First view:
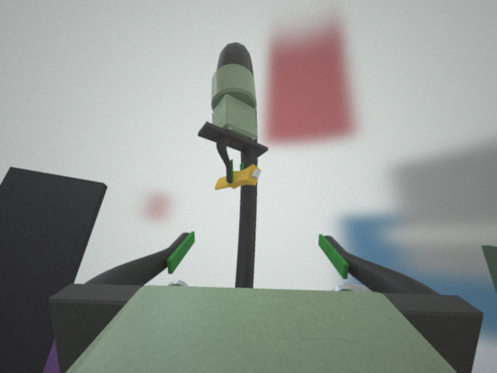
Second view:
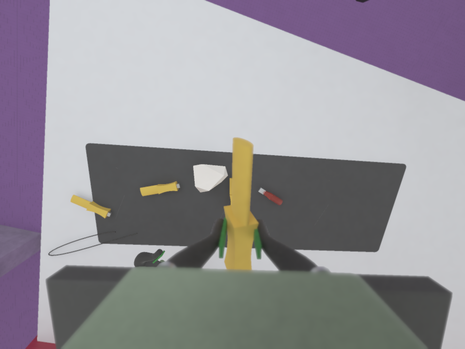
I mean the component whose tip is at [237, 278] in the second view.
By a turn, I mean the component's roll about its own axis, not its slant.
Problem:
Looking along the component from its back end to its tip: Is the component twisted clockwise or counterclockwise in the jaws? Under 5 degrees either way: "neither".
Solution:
counterclockwise
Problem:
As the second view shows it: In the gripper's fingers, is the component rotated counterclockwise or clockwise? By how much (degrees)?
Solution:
counterclockwise, 19 degrees
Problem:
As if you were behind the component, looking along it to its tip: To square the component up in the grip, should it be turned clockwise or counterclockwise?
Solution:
clockwise
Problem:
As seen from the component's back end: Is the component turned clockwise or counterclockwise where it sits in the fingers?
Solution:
counterclockwise
